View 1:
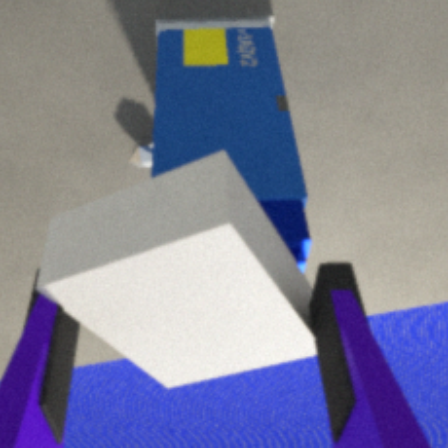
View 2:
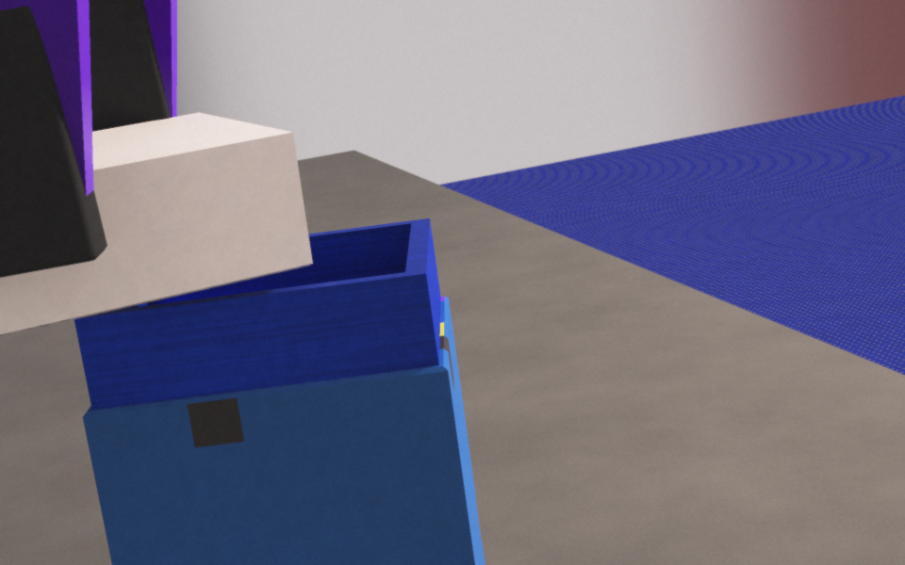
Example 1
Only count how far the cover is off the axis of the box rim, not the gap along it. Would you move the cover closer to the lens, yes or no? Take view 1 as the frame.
No
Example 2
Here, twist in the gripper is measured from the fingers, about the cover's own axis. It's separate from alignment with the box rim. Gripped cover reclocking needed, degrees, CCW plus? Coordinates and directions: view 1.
-27°
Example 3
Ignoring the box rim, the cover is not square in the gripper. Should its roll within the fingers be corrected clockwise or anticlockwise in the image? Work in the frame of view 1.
Clockwise
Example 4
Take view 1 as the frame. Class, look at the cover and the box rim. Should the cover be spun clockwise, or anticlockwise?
clockwise
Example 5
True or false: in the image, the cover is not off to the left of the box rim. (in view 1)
False
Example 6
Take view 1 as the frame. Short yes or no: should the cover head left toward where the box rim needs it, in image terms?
No
